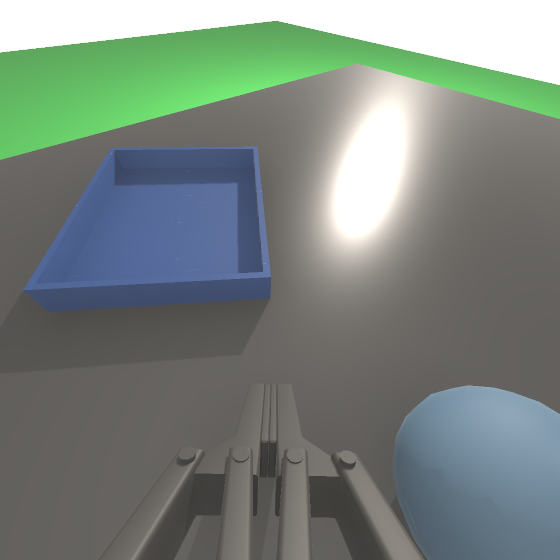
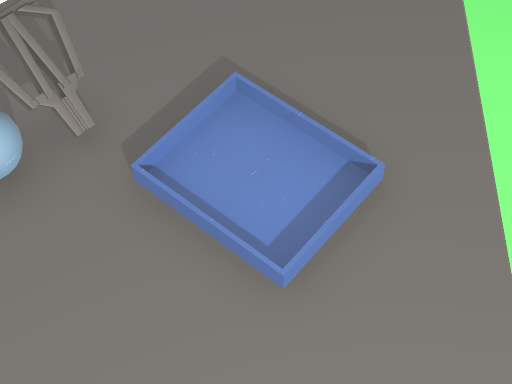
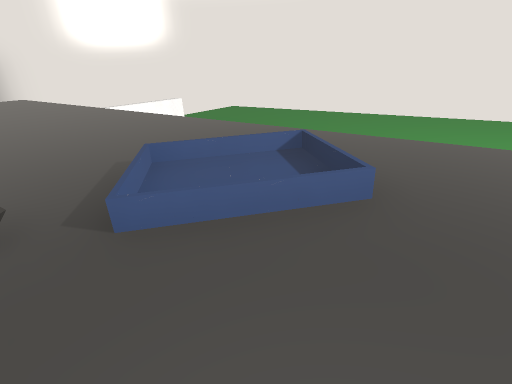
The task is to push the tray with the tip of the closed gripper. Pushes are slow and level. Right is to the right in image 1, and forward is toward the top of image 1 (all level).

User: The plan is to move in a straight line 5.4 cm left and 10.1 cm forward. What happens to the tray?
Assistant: It slides along with almost no turn.
